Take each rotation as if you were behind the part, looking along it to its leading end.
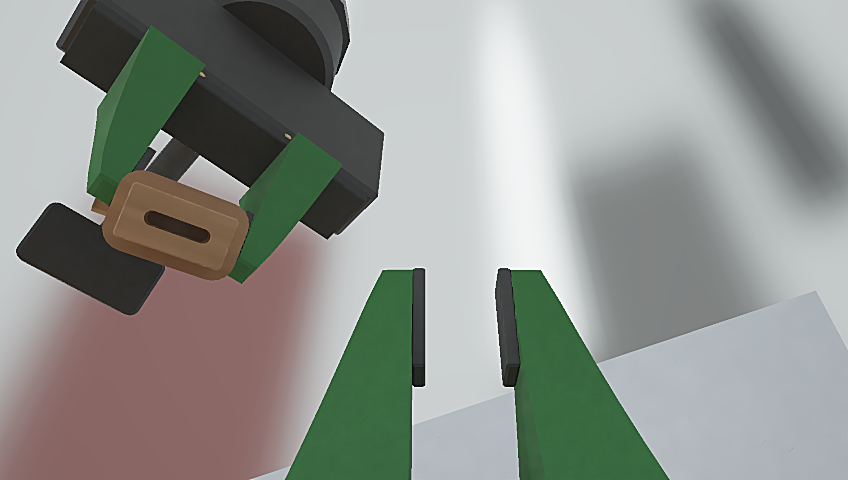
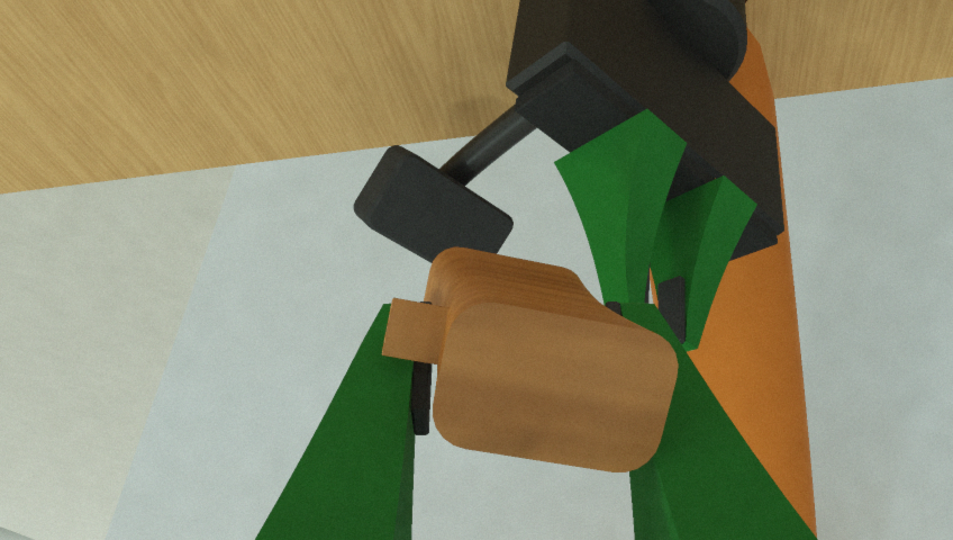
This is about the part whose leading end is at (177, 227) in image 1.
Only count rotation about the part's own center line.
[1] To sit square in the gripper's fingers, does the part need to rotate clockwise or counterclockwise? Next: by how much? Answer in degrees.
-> counterclockwise, 12°
